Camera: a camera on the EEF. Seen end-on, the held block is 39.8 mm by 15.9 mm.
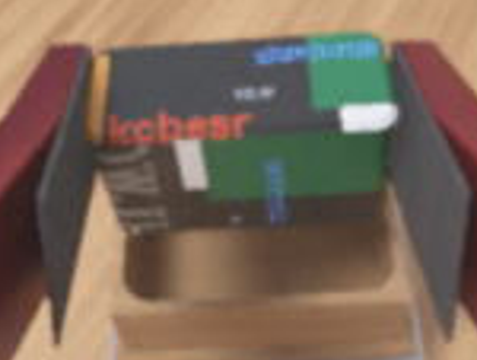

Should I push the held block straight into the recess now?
Yes. It's lined up and straight, so push it straight in.
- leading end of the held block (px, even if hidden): (248, 182)
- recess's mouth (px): (255, 238)
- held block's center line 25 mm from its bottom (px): (237, 83)
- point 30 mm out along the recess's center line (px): (243, 136)
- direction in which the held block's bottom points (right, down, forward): [0.09, 0.68, 0.73]
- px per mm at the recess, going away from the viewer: 5.6
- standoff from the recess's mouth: 15.7 mm
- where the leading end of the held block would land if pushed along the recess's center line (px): (254, 231)
